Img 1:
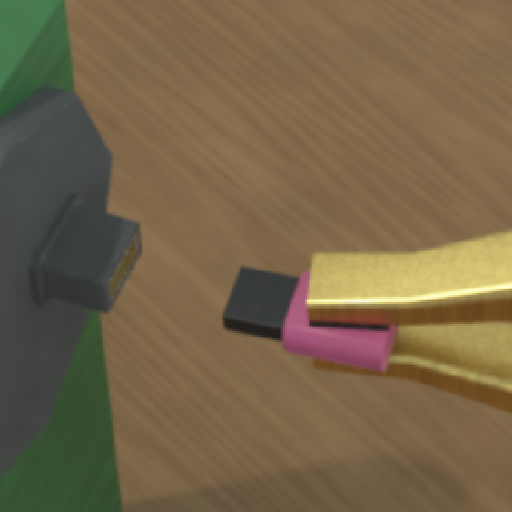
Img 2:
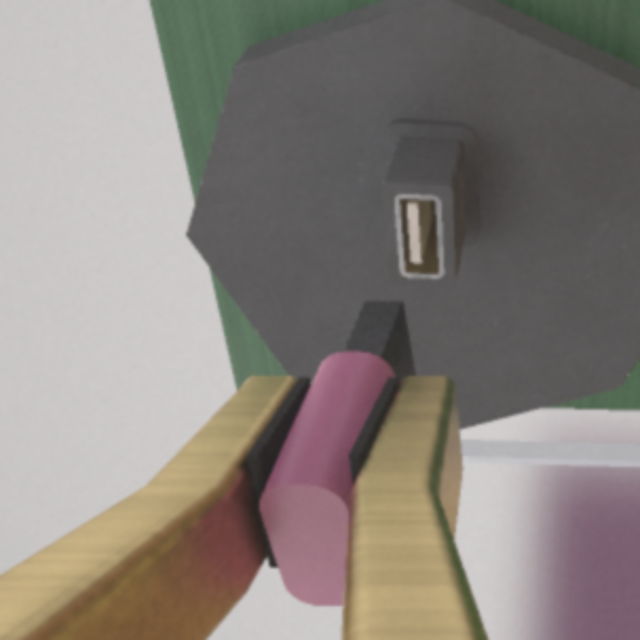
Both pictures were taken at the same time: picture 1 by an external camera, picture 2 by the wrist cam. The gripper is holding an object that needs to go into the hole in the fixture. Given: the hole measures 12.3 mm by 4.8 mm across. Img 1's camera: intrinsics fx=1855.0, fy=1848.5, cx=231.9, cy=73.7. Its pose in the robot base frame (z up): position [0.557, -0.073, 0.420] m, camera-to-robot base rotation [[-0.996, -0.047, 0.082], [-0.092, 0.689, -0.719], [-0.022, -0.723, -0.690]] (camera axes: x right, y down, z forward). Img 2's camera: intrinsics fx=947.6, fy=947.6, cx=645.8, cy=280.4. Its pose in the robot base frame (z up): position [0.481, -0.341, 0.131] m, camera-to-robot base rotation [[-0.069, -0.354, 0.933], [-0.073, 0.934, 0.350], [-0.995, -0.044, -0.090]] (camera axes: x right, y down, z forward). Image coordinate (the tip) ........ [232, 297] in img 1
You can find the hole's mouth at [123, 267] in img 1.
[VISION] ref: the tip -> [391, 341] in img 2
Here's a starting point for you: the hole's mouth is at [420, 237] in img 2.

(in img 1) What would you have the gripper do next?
Swing the object's tail end 4 degrees down in the image, pivoting on its tip. Roll it 5 degrees clockwise, as seen from its tail end. Then slide it straight in.

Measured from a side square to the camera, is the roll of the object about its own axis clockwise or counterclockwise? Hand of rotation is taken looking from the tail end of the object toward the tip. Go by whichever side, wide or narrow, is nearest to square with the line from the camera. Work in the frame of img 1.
Clockwise

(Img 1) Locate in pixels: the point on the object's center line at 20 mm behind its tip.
[335, 318]

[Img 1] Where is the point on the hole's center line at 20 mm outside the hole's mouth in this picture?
[221, 295]

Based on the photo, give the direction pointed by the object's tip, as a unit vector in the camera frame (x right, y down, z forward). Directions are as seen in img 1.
[-0.95, -0.16, 0.27]

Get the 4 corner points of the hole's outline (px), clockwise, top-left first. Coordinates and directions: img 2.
[399, 197], [436, 199], [439, 274], [404, 273]

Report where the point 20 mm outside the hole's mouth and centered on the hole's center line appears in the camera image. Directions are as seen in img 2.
[395, 330]

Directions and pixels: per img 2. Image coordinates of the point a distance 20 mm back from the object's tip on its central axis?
[346, 462]

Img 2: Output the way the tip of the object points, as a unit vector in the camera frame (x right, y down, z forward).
[0.00, -0.55, 0.84]

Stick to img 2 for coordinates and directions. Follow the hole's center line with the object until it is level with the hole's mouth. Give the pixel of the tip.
[419, 237]

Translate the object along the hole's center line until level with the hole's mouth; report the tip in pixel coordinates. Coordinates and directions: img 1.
[123, 266]
